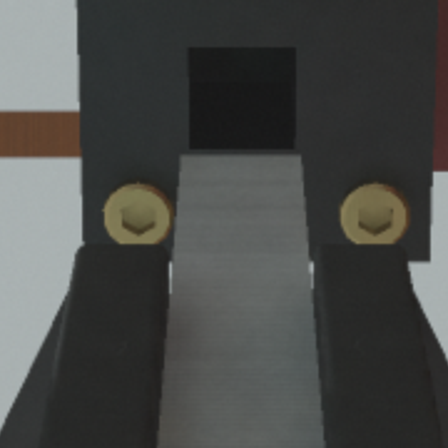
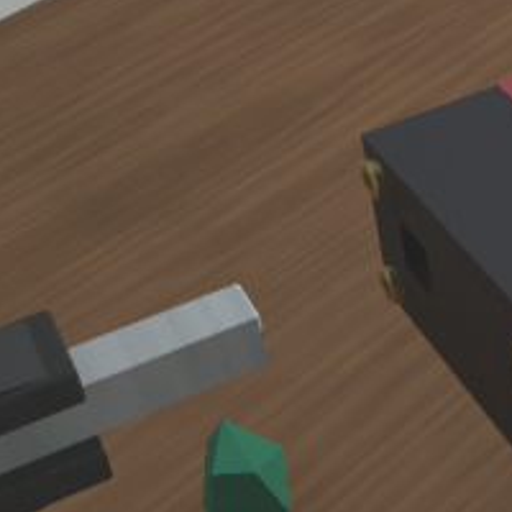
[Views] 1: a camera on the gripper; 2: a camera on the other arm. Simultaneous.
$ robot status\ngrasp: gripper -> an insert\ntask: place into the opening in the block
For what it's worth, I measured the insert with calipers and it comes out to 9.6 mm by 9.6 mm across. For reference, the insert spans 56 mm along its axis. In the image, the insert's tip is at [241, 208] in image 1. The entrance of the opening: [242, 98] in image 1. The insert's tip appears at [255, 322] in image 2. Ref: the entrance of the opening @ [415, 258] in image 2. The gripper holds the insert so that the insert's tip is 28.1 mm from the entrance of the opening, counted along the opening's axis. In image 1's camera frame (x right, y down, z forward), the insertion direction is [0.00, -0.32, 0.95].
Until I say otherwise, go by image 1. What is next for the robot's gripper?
It's lined up and straight, so guide it straight in.
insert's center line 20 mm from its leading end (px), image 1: [241, 312]
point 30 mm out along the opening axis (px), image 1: [242, 218]
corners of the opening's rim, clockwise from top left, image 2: [398, 218], [425, 250], [433, 298], [406, 266]
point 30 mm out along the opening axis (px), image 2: [243, 327]
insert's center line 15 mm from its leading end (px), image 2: [163, 359]
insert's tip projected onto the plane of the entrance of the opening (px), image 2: [415, 258]
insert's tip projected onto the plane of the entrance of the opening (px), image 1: [241, 98]
